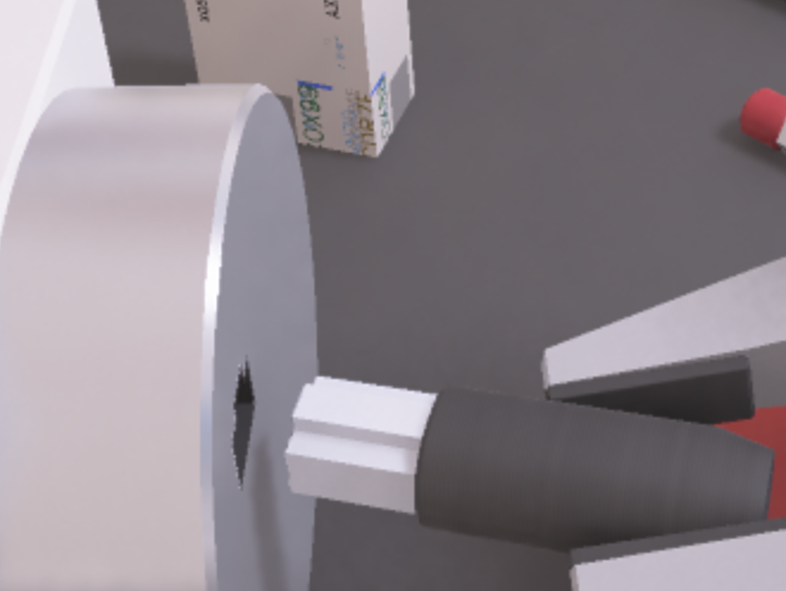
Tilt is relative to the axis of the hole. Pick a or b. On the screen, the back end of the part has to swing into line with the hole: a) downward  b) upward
b
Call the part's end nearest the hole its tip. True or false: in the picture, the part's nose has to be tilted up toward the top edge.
False
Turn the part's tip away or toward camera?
toward
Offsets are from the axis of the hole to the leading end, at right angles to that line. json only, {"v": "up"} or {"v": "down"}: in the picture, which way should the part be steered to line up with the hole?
{"v": "up"}
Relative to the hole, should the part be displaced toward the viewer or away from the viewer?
Toward the viewer
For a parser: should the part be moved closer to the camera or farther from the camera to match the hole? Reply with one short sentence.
It should be moved closer to the camera.
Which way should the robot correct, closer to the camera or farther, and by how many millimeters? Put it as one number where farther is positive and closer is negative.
-6.5 mm
